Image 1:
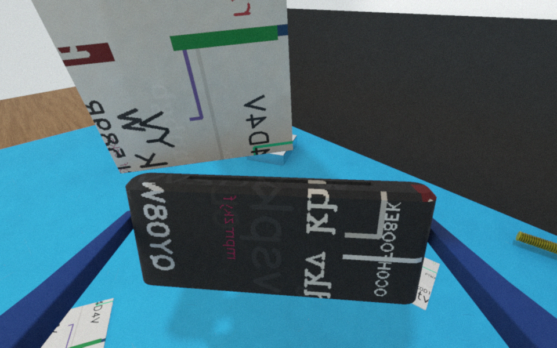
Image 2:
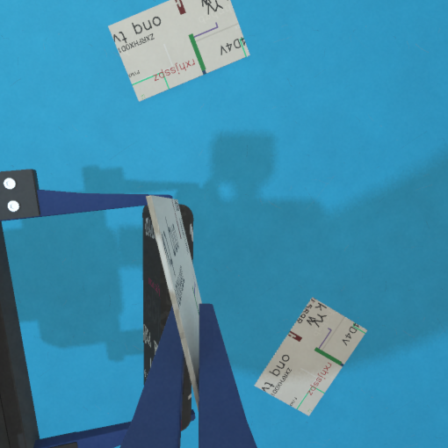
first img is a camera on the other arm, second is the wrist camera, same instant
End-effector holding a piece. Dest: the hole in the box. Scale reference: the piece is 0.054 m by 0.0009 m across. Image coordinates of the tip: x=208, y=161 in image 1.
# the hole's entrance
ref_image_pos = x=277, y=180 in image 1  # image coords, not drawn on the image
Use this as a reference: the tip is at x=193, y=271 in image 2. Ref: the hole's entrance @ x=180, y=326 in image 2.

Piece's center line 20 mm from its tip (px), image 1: x=192, y=100
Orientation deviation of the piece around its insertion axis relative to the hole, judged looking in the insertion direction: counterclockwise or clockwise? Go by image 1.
counterclockwise
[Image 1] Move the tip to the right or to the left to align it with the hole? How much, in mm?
Right, 20.7 mm
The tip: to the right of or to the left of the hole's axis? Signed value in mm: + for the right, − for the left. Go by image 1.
-20.7
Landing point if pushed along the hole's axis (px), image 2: x=189, y=269
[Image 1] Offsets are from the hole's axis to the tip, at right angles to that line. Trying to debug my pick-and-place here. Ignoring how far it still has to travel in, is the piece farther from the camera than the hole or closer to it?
Farther
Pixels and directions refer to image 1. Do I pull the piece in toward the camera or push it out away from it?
Pull it in toward the camera, 8.4 mm.
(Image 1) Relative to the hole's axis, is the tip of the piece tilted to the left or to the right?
Right
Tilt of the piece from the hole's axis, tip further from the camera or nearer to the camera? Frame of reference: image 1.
Further
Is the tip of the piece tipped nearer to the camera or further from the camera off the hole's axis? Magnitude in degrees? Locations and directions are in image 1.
Further, 18 degrees
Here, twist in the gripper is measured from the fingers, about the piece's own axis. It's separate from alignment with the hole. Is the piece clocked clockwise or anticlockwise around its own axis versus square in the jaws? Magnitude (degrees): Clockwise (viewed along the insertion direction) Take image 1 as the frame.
Anticlockwise, 13 degrees
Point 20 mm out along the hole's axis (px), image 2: x=197, y=345
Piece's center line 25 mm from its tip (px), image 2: x=192, y=285
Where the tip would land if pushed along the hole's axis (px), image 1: x=209, y=174
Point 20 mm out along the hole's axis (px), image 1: x=277, y=113
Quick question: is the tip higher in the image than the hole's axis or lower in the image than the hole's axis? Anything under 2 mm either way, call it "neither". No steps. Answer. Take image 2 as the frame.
Higher
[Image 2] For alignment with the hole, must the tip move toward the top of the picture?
No
